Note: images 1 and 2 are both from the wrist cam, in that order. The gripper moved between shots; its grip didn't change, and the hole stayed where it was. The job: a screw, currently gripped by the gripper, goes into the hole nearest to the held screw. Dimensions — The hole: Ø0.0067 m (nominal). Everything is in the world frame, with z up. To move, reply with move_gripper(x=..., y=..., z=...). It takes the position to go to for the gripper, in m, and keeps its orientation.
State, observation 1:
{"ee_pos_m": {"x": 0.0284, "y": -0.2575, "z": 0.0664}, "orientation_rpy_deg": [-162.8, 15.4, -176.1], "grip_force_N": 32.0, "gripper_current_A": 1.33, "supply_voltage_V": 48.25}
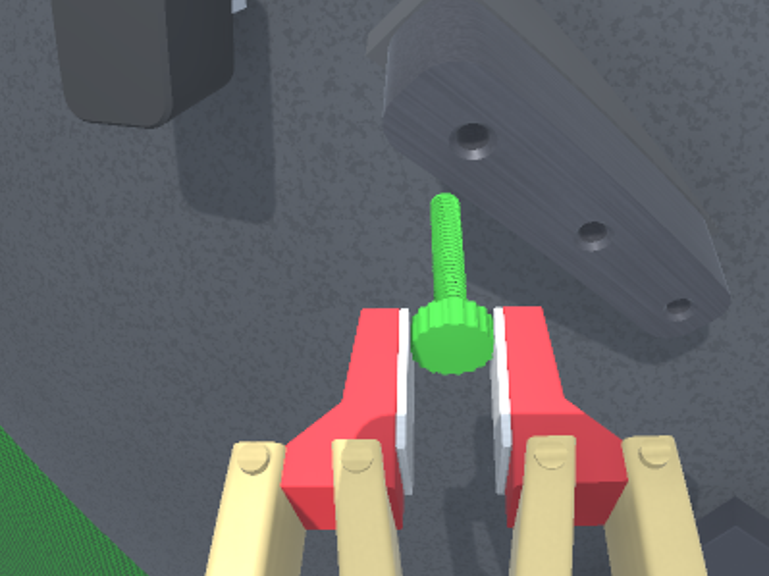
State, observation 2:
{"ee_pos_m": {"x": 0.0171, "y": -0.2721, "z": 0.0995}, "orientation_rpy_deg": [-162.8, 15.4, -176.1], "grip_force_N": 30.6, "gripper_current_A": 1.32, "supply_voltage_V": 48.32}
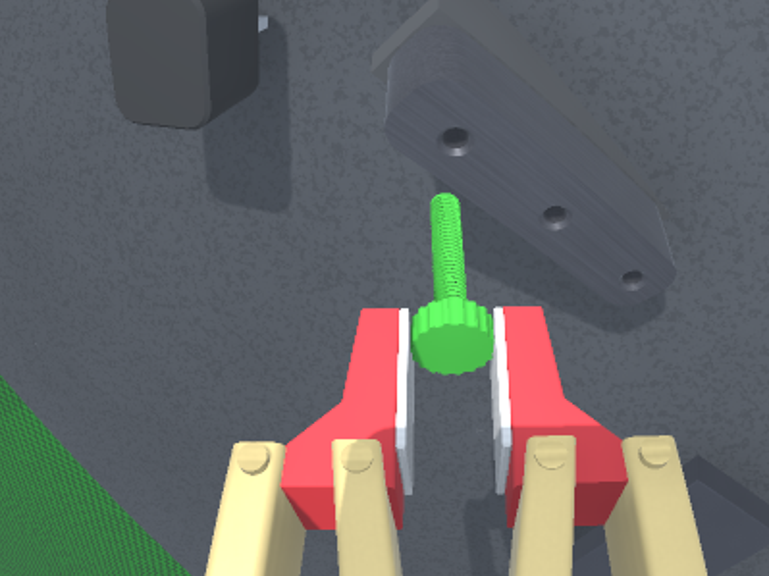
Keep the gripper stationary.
move_gripper(x=0.0171, y=-0.2721, z=0.0995)
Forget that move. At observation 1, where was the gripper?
{"x": 0.0284, "y": -0.2575, "z": 0.0664}
